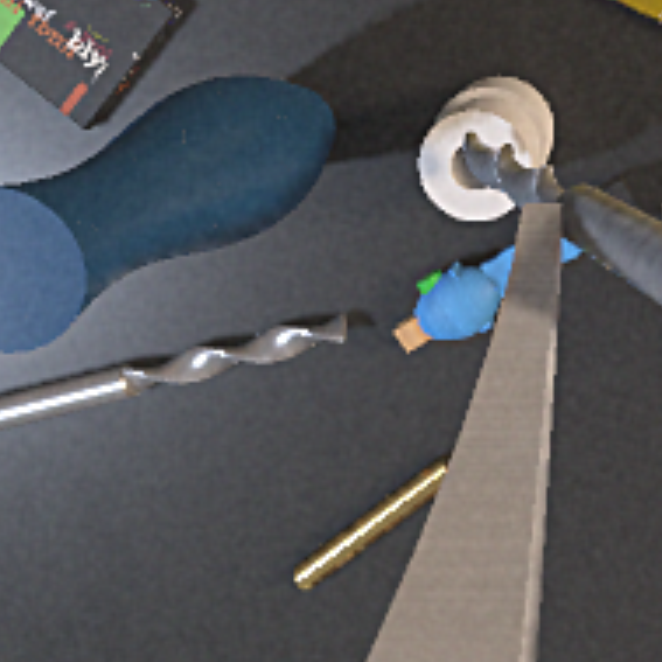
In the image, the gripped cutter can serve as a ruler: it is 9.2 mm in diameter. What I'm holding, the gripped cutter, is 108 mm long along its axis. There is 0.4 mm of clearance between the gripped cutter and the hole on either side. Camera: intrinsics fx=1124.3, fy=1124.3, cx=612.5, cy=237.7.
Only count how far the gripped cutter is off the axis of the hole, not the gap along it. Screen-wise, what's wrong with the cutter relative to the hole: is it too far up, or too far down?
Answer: It's too far up on the screen.

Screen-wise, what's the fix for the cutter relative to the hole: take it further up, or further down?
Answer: Take it further down on the screen.

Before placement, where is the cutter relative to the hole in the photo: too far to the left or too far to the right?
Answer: It's too far to the right.

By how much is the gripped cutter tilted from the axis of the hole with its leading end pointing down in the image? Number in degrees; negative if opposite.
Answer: -1

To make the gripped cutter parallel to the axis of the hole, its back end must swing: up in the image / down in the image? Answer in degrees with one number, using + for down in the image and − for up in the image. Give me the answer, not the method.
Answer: -1

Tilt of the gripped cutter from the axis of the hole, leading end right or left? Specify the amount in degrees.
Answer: left, 22°

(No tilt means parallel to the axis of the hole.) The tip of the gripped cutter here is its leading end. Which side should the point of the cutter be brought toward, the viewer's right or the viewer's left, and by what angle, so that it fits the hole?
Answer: The viewer's right, 22°
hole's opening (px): (474,166)
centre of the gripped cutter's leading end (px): (476,151)
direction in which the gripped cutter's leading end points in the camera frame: [-0.37, -0.23, 0.90]
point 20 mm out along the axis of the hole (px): (462,184)

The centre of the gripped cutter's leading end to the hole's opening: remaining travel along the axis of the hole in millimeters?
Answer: Hard to tell when looking along the axis: roughly 0 to 23 mm. A side view would settle it.
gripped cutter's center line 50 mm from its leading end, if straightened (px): (439,201)
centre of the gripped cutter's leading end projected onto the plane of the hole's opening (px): (481,145)
